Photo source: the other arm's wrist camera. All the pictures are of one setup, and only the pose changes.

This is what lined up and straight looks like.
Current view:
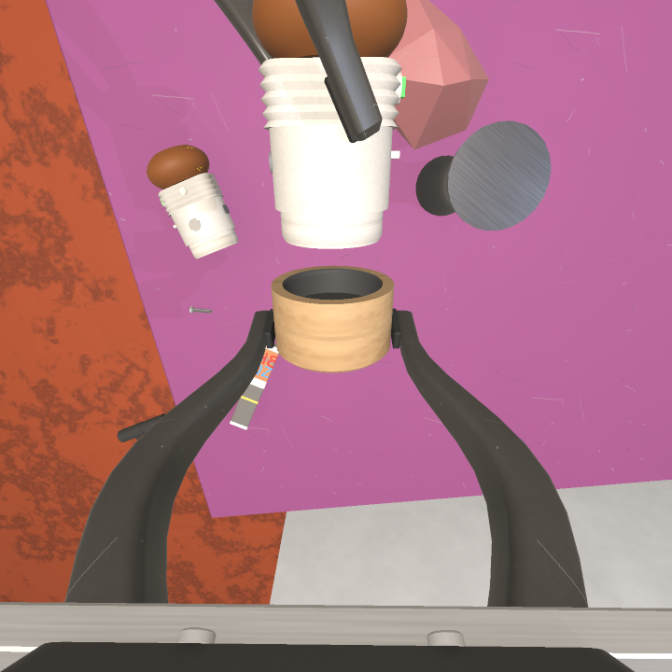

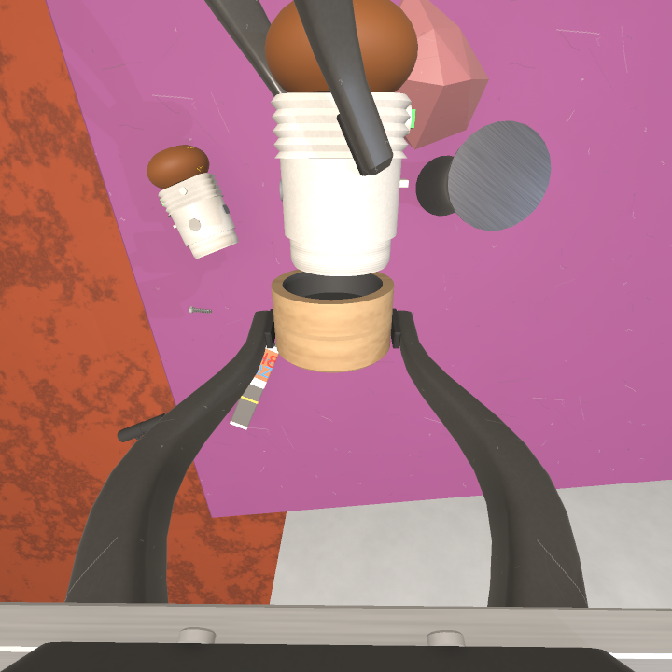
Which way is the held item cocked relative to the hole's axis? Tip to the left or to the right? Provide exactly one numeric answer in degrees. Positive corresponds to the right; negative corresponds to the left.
-0.3
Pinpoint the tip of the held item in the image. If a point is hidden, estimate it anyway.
(340, 262)
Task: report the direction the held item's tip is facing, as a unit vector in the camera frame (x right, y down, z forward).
[0.00, 0.89, 0.45]
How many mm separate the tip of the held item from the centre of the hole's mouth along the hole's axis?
7 mm

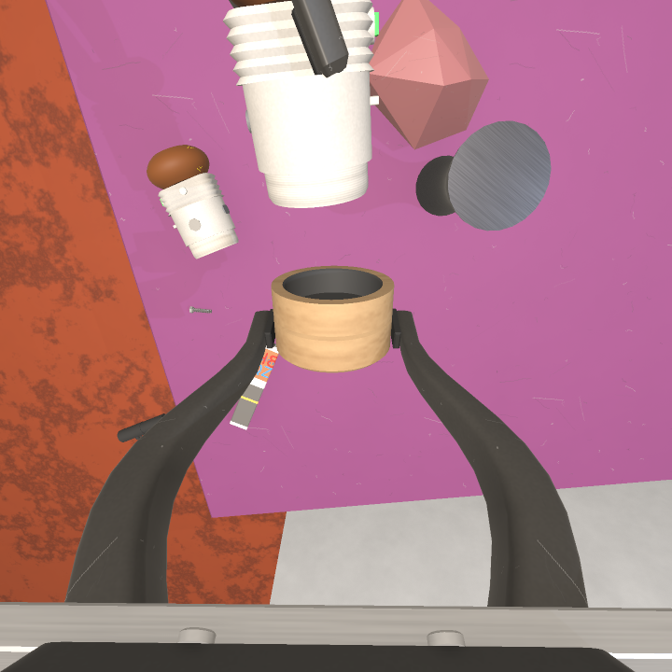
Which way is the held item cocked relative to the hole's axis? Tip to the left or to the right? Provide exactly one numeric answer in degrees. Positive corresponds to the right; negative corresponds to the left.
+5.1
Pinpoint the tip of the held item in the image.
(318, 194)
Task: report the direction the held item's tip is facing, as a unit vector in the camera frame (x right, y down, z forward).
[0.09, 0.83, 0.56]
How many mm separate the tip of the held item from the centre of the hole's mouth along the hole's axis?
27 mm

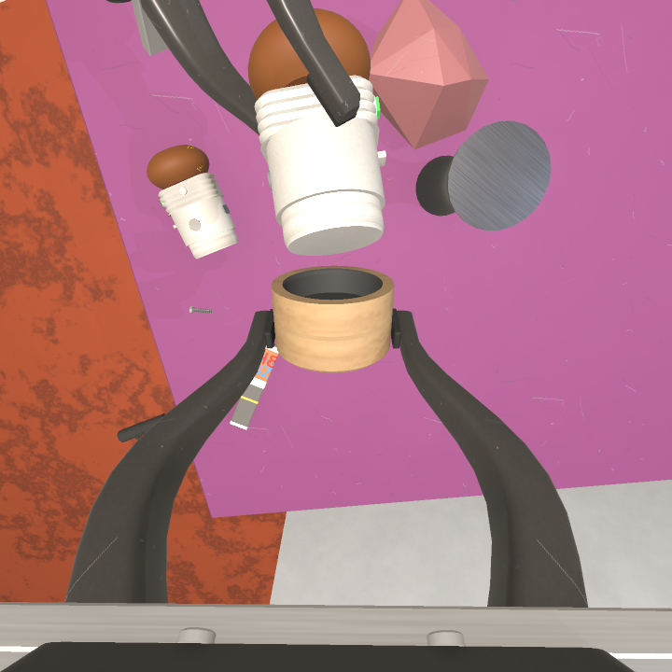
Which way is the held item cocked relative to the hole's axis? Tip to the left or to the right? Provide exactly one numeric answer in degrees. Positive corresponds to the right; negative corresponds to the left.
+8.0
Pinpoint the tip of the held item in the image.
(335, 242)
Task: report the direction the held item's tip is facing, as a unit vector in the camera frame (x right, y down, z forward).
[0.15, 0.99, -0.02]
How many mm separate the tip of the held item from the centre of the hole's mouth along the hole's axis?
14 mm

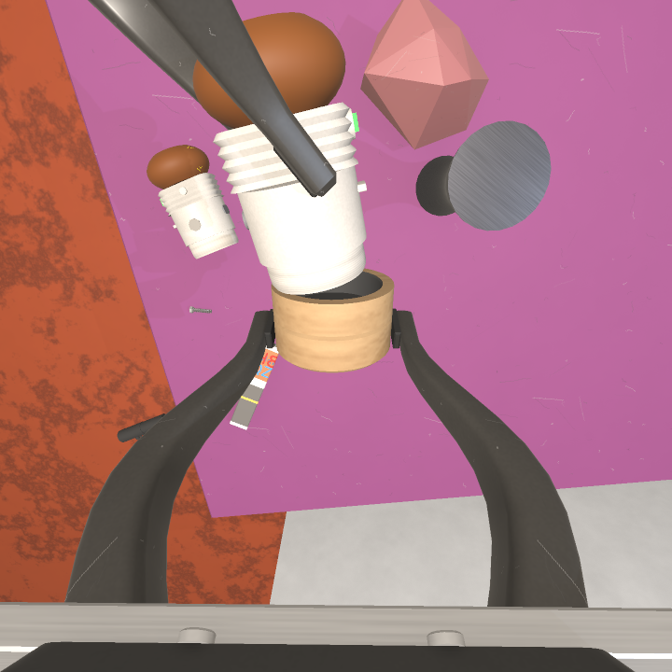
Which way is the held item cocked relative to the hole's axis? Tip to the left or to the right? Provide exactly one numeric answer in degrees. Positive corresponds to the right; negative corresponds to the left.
+11.8
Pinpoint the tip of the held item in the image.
(319, 273)
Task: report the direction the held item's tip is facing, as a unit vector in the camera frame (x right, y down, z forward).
[0.21, 0.84, 0.50]
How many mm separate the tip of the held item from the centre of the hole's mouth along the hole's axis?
3 mm

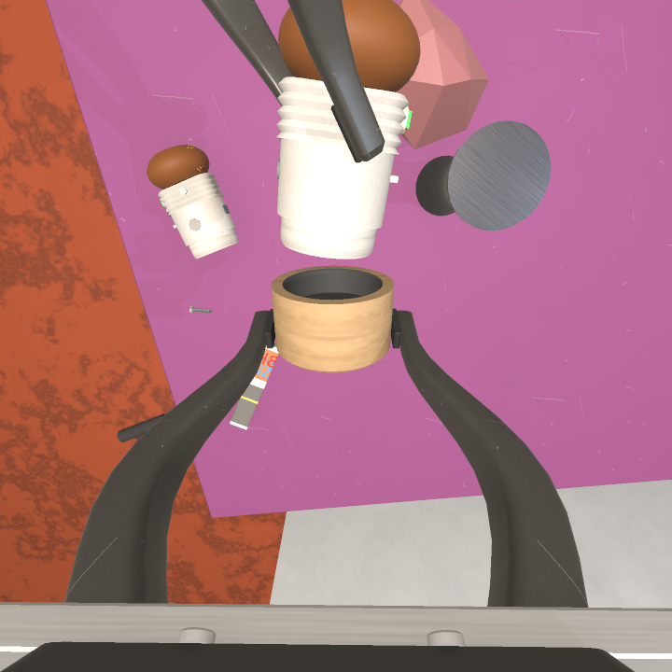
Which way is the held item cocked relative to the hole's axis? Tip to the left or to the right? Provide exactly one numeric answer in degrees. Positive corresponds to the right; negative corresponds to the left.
-7.6
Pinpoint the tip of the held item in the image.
(326, 246)
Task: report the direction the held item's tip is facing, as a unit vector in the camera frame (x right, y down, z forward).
[-0.13, 0.89, 0.44]
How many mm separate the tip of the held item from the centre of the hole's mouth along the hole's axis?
11 mm

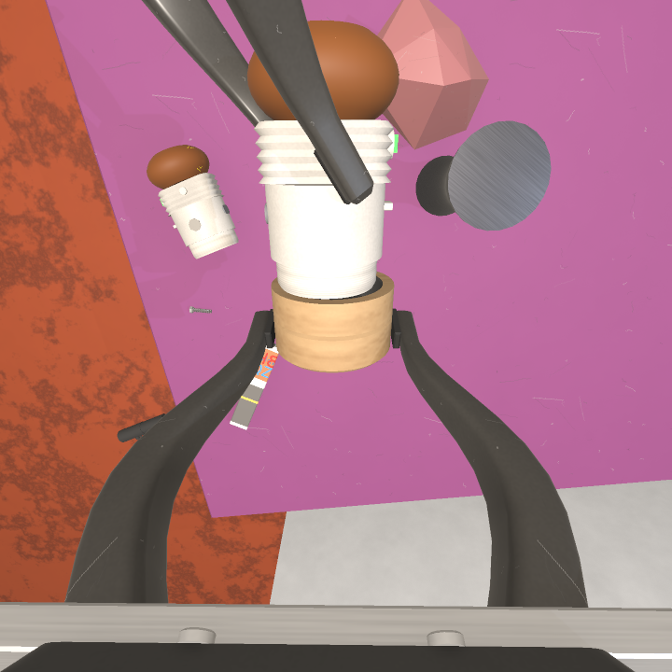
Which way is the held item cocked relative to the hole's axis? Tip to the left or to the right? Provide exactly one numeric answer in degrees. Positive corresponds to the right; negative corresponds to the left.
0.0
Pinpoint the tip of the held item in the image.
(327, 282)
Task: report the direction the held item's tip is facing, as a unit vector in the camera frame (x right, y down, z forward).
[0.01, 0.90, 0.44]
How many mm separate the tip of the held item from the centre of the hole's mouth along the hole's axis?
1 mm

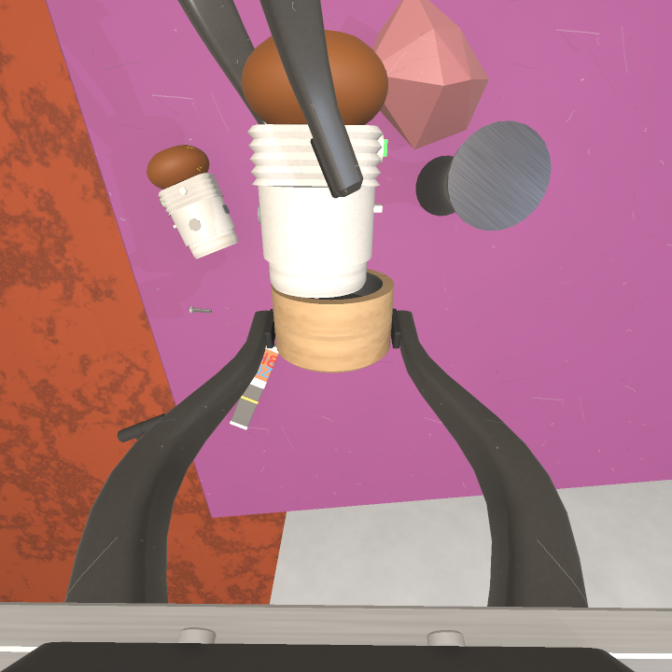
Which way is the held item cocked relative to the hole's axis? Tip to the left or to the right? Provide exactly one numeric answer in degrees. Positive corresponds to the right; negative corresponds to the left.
-0.8
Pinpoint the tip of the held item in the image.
(318, 282)
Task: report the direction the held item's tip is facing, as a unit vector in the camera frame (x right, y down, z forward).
[-0.01, 0.90, 0.43]
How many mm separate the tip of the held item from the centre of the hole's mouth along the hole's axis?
0 mm
